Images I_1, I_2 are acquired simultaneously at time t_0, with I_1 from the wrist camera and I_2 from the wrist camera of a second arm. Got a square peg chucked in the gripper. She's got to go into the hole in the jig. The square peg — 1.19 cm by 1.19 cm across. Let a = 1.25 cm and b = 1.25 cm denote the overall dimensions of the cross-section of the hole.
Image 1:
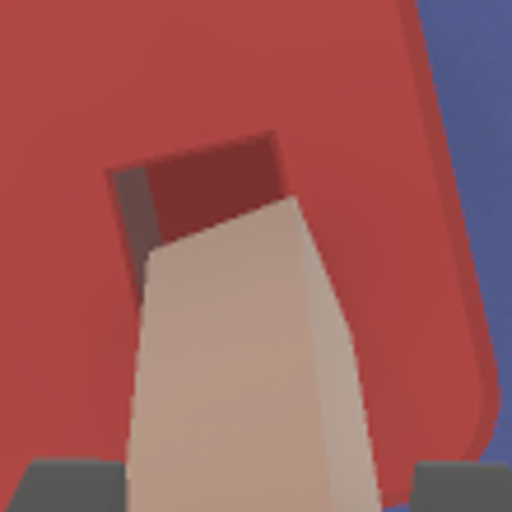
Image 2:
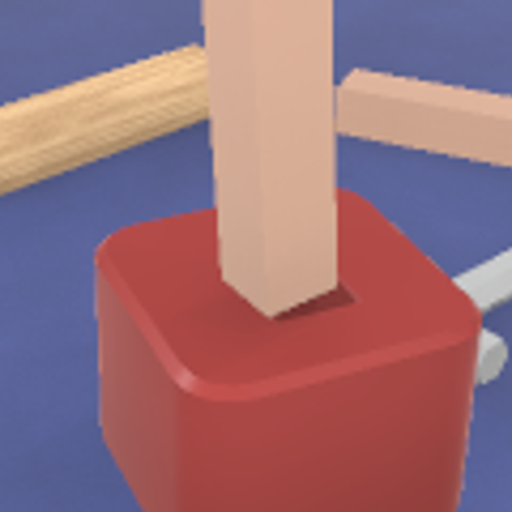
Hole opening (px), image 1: (209, 234)
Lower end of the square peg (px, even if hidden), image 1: (250, 292)
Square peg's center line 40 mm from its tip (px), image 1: (257, 459)
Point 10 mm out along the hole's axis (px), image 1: (206, 256)
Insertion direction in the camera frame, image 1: [-0.02, -0.08, 1.00]
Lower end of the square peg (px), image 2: (279, 285)
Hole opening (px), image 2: (300, 287)
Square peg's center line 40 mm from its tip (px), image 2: (267, 29)
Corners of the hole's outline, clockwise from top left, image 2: (244, 275), (319, 257), (358, 299), (280, 319)
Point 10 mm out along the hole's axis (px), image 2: (303, 228)
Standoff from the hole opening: 2.9 mm
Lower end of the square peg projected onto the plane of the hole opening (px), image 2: (278, 302)
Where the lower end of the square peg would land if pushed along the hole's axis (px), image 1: (250, 285)
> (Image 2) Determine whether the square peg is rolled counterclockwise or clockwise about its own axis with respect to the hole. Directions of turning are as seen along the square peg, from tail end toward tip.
Counterclockwise
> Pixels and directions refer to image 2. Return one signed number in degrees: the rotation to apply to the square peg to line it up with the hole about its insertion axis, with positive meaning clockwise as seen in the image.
9
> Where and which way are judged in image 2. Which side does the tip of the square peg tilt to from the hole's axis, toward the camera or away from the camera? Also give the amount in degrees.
Away, 2°
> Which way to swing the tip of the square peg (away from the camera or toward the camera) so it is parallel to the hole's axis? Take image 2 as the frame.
Toward
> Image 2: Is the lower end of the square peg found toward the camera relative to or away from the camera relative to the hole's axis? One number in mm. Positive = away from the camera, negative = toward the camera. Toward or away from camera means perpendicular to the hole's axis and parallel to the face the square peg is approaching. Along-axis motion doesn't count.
-4.1
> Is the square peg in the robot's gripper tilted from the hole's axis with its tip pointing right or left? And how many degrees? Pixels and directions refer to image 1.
Left, 1°
